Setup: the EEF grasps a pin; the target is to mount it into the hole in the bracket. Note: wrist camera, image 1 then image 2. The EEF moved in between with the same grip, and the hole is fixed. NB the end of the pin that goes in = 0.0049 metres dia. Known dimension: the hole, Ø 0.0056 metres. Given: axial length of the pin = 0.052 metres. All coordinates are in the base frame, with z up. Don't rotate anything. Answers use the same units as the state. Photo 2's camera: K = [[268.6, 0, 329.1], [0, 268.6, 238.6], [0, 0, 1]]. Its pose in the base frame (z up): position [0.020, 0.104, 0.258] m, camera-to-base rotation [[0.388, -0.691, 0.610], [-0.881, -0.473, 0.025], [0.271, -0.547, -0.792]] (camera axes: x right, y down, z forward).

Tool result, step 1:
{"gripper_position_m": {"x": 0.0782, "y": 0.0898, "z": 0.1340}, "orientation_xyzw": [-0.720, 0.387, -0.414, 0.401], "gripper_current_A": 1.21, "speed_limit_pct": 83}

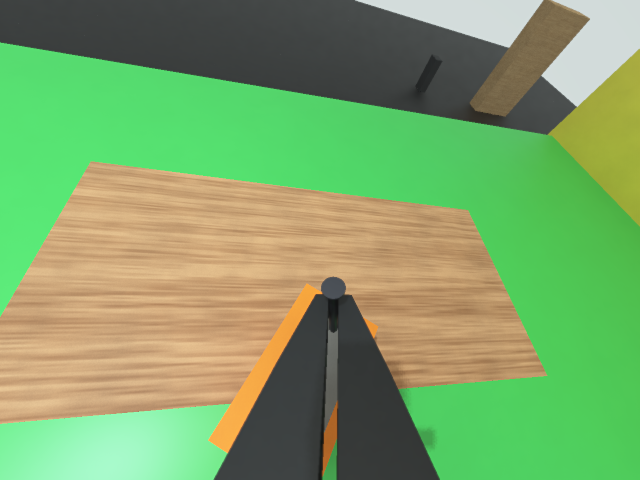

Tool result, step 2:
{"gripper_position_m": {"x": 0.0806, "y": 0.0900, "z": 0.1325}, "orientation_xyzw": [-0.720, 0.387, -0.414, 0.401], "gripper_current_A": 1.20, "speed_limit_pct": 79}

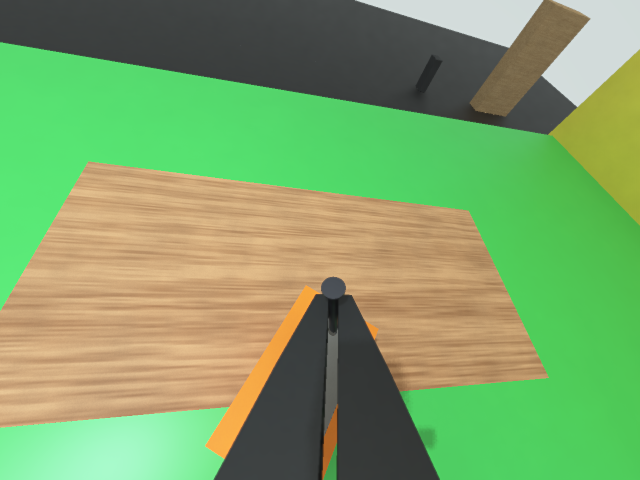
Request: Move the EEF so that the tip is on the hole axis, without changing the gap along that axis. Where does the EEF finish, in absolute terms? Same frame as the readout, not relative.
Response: {"x": 0.0844, "y": 0.0894, "z": 0.1325}
